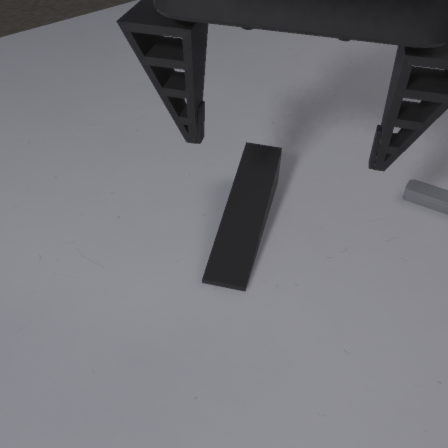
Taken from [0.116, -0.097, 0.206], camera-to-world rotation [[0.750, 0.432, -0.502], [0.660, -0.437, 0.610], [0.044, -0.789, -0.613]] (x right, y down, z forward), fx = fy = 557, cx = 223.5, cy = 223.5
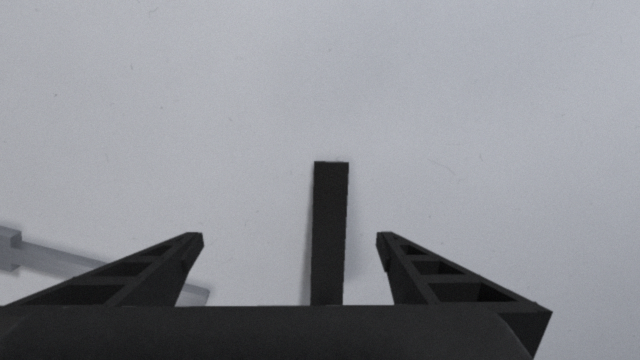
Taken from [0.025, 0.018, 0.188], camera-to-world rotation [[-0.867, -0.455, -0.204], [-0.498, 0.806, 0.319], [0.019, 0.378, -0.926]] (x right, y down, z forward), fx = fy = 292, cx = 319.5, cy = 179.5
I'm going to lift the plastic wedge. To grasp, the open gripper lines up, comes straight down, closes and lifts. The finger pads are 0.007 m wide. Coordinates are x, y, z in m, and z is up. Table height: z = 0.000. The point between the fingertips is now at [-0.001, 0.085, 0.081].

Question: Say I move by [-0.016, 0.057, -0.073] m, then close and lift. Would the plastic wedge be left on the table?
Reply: Yes.

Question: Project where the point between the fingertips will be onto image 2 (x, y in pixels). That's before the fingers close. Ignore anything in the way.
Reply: [281, 249]

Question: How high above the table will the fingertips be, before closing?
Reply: 0.008 m

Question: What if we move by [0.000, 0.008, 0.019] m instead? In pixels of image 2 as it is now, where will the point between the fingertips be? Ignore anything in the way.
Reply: [277, 281]

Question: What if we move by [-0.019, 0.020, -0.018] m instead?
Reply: [307, 262]
